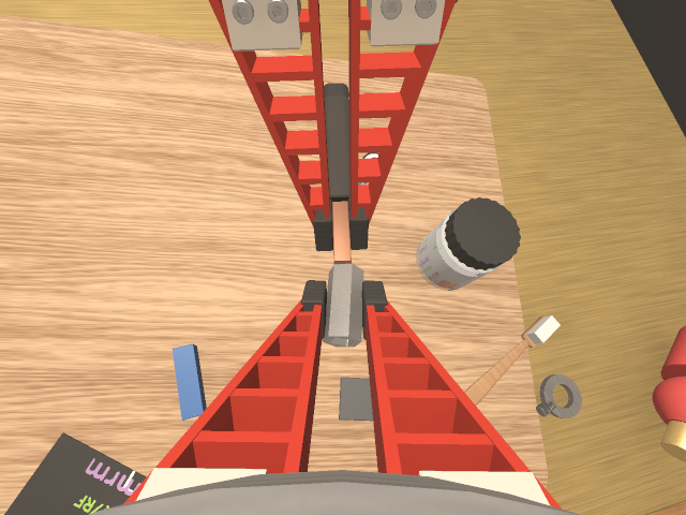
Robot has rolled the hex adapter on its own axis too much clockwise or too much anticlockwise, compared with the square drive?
clockwise
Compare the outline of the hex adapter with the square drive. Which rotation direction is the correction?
Counterclockwise
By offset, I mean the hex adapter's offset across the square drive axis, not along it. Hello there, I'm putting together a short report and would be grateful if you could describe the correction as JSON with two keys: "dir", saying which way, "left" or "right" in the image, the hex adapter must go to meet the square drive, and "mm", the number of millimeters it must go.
{"dir": "left", "mm": 1}
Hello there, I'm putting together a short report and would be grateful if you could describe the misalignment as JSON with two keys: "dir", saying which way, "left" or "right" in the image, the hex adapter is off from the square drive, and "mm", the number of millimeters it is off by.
{"dir": "right", "mm": 1}
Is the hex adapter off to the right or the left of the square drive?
It's off to the right.
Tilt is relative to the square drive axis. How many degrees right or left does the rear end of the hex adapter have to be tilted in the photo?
5.6° right.
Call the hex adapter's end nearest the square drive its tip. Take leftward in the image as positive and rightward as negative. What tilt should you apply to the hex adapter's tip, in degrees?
5.6°
